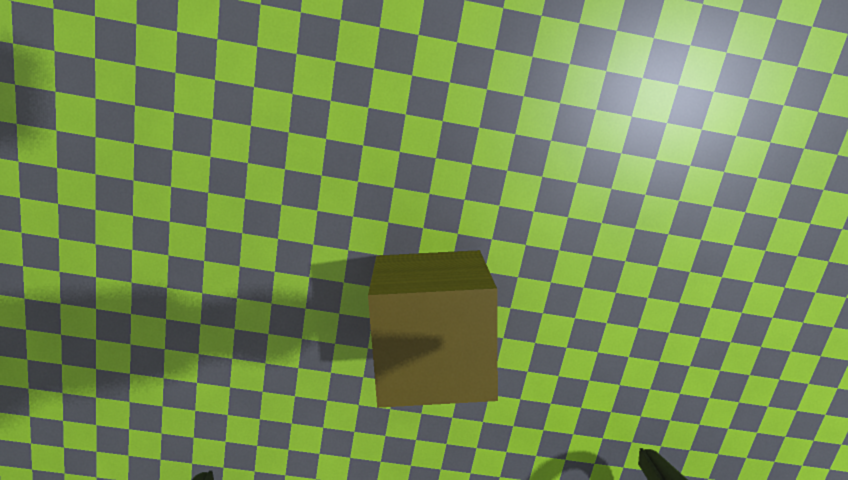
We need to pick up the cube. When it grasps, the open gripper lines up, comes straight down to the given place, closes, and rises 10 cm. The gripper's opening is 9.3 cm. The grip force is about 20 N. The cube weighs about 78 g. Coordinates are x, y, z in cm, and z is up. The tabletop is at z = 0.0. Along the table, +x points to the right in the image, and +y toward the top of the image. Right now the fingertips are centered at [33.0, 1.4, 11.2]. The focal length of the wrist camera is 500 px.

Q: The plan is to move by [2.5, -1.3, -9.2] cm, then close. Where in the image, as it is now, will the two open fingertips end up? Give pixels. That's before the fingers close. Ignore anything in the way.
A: [367, 335] and [596, 324]

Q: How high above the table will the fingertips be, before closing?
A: 1.9 cm

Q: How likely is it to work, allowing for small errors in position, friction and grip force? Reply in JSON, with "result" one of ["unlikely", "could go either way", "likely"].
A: {"result": "likely"}

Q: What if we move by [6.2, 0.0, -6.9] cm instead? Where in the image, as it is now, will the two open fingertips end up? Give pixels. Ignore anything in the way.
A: [465, 331] and [726, 319]

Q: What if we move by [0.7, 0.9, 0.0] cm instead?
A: [244, 441] and [677, 419]

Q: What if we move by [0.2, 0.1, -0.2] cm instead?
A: [225, 464] and [641, 442]

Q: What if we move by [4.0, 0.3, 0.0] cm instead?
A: [397, 461] and [818, 439]

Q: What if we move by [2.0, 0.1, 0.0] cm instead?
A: [308, 472] and [730, 450]
